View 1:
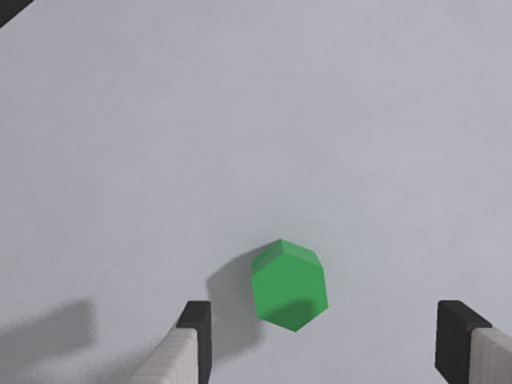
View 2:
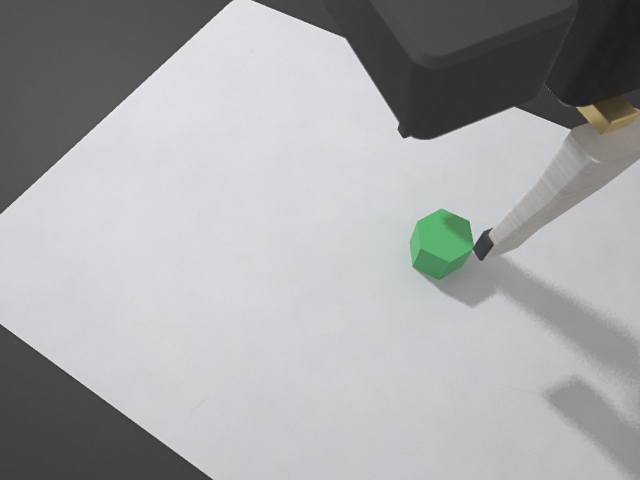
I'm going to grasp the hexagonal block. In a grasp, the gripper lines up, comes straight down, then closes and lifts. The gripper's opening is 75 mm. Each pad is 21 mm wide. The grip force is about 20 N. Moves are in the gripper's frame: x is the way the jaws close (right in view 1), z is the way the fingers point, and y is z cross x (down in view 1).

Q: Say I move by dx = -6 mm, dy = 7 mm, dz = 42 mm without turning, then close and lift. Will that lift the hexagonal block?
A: No.

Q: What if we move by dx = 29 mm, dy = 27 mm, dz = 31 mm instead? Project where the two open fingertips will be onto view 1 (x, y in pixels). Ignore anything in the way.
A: [290, 359] and [467, 359]
